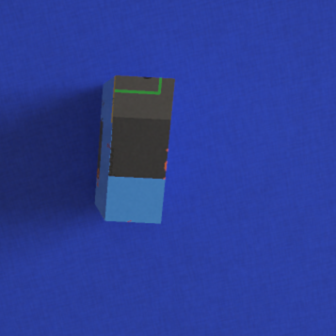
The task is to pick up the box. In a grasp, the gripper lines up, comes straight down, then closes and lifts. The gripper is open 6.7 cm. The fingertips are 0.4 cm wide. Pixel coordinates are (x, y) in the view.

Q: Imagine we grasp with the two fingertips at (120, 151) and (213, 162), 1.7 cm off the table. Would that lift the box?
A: No
